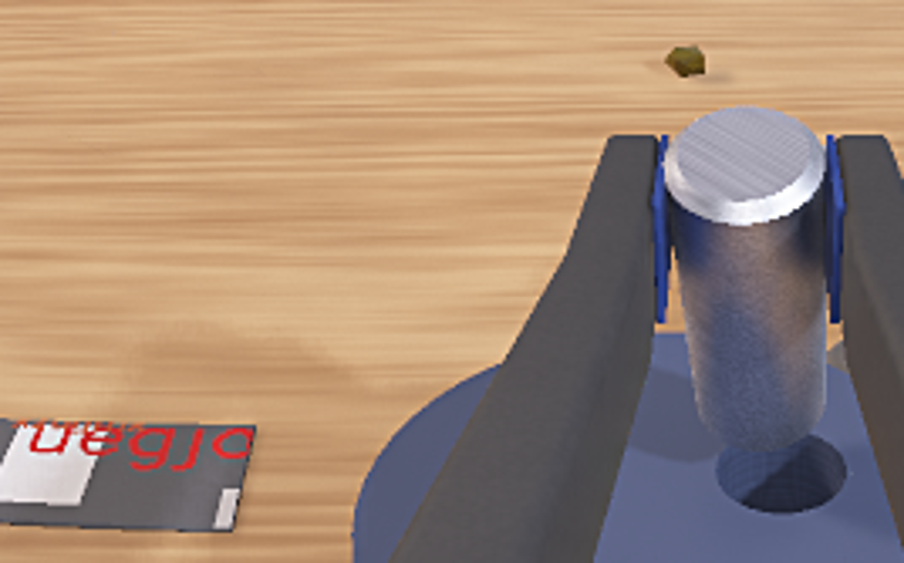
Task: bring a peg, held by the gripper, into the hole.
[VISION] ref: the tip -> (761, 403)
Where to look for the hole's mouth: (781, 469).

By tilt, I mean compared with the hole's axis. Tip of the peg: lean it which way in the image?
Left
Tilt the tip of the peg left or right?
Left
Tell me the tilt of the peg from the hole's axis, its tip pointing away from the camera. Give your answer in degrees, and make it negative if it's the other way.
19
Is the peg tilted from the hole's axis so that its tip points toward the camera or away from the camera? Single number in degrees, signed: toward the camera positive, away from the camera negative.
-19
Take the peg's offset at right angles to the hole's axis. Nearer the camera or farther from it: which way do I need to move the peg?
Nearer the camera.
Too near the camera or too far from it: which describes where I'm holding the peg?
Too far from it.
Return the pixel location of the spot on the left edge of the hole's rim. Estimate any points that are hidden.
(715, 468)
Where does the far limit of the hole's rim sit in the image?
(781, 429)
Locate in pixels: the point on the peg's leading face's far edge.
(761, 360)
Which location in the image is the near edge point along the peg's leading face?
(761, 447)
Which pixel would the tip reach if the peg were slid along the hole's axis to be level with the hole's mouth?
(761, 455)
